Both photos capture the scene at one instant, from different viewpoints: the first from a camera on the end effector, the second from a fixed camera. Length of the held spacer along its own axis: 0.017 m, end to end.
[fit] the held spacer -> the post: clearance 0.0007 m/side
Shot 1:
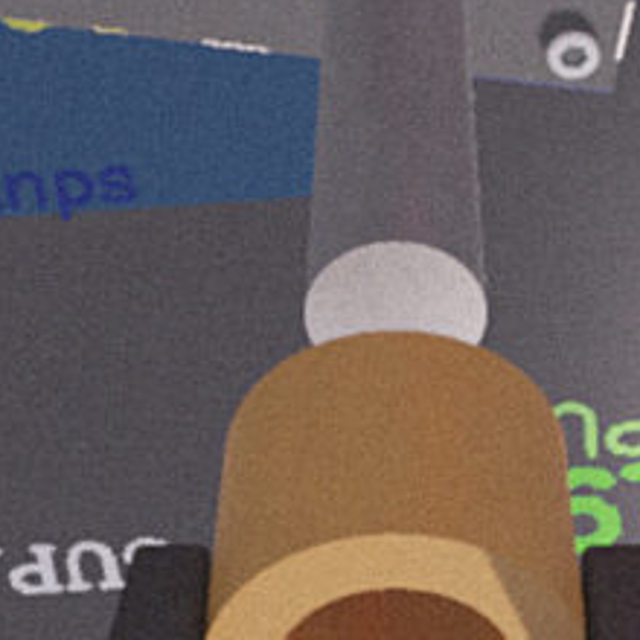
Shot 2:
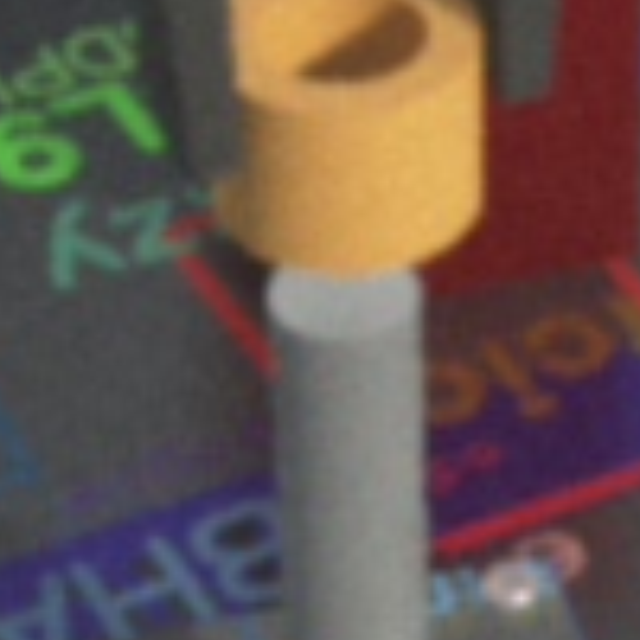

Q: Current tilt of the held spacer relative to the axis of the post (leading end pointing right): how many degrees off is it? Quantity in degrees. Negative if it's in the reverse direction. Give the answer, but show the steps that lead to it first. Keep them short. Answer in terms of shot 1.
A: Leading end at (395, 459)
10 mm back along its center line: (395, 582)
If it were straight, that would be at (395, 582)
The difference has a component of 0.0 px right
At about 16.49 px/mm, that's 0.0 / 16.49 = 0.0 mm
Its rear end leans asin(0.0 / 10) = 0° that way
=> 0

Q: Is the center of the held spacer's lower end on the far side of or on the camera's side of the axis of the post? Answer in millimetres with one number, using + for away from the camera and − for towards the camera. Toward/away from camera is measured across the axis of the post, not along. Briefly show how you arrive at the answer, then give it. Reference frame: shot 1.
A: Shot 1: leading end at (395, 459), post at (395, 314)
Shot 2: leading end at (348, 193), post at (344, 292)
Let g be the gap along the axis, d the offset away from shot 1's camera, and s the offset to the right in shot 1
s ≈ 0.0 mm
In shot 1 it looks 9.2 mm out along the axis: 0.65 g + 0.76 d = 9.2
In shot 2 it looks 8.4 mm out along the axis: 0.77 g - 0.59 d + 0.22 s = 8.4
Solving: g = 12.2 mm, d = 1.7 mm
=> 1.7

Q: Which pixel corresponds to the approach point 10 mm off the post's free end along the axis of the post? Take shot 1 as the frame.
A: (395, 417)

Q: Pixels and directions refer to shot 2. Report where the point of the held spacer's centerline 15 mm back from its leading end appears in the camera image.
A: (343, 49)

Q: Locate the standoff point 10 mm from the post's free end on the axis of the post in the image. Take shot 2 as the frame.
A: (340, 201)

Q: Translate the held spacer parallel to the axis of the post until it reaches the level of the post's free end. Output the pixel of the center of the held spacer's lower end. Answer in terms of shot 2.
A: (351, 303)

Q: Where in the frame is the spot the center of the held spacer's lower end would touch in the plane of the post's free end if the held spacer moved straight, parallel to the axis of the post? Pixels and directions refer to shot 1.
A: (395, 333)
